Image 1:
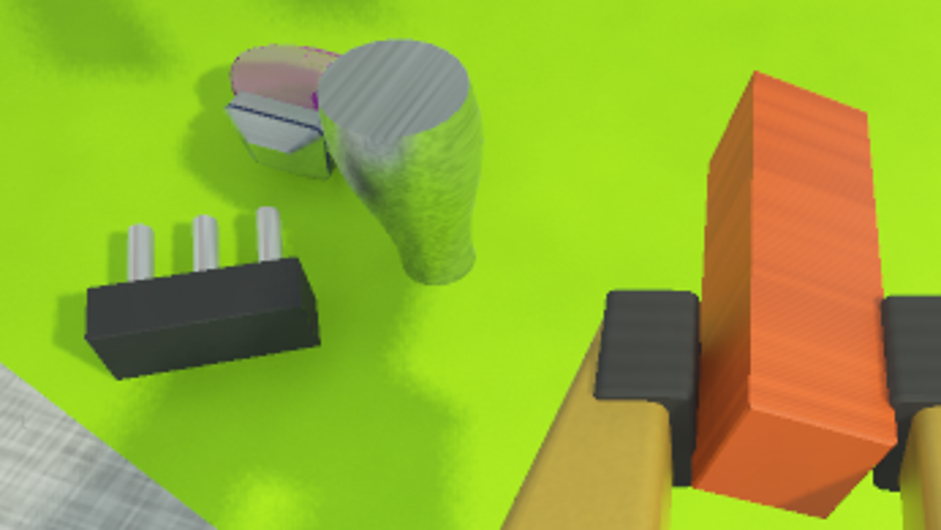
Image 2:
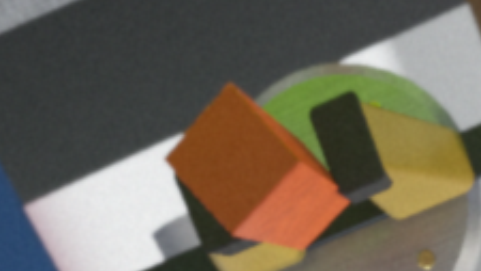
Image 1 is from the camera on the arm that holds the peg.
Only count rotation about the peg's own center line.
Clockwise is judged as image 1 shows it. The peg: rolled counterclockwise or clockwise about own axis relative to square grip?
Clockwise
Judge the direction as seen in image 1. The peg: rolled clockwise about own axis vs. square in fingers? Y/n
Yes
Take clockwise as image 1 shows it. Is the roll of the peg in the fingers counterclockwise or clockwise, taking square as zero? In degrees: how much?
Clockwise, 22°
